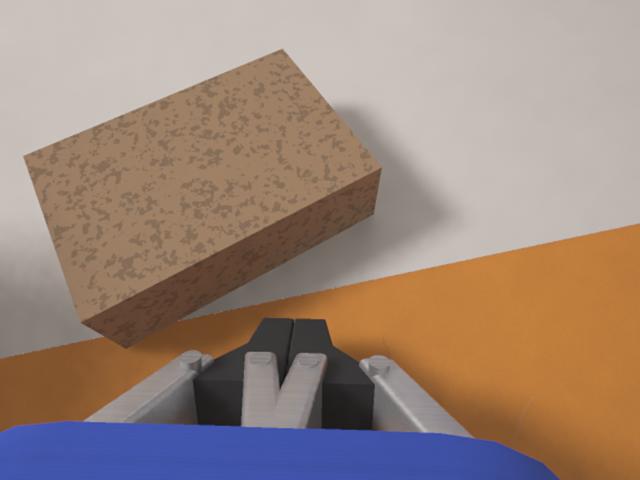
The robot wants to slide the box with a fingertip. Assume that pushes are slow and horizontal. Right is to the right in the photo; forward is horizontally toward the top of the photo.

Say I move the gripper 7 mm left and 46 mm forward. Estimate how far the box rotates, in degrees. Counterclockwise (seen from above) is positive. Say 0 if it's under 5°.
12

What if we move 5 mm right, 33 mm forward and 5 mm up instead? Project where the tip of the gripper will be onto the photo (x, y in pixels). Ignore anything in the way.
(314, 231)
